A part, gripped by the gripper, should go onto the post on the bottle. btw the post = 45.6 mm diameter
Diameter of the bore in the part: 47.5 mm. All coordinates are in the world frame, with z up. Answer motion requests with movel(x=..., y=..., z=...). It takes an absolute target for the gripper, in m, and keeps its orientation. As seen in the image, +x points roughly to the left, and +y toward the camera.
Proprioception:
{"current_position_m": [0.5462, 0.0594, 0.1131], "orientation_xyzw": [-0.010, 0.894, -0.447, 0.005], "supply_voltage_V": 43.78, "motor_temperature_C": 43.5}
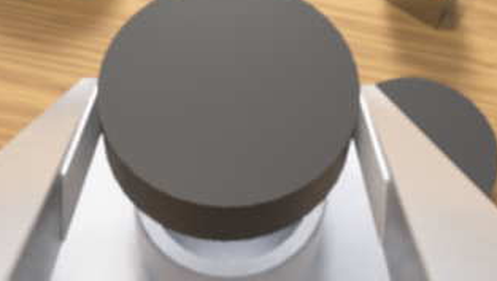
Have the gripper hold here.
movel(x=0.5462, y=0.0594, z=0.1131)
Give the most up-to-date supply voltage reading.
43.78 V
